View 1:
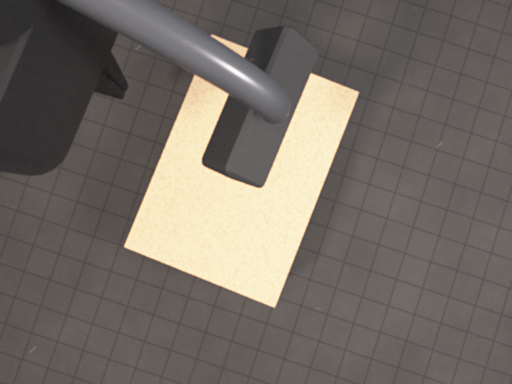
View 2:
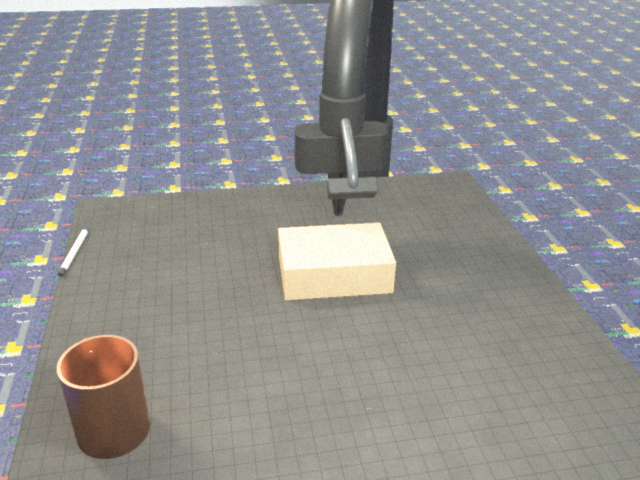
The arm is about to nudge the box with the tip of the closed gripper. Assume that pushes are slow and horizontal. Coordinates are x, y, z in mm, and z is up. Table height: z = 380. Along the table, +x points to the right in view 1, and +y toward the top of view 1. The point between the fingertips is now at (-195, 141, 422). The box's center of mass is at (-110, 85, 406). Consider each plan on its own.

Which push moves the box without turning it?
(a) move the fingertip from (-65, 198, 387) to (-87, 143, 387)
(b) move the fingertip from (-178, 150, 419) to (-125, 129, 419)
(a)

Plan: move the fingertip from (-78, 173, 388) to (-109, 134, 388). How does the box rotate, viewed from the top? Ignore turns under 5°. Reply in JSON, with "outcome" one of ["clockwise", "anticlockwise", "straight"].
{"outcome": "anticlockwise"}

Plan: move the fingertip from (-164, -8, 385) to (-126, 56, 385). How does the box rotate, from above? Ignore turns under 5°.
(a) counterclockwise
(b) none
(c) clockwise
b

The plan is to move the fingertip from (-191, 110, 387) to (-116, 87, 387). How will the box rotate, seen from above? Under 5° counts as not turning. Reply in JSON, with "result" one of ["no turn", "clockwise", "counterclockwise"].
{"result": "no turn"}

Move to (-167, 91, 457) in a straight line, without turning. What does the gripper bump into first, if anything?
Nothing

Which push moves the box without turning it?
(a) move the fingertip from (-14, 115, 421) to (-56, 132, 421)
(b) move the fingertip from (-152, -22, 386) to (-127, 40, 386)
(b)
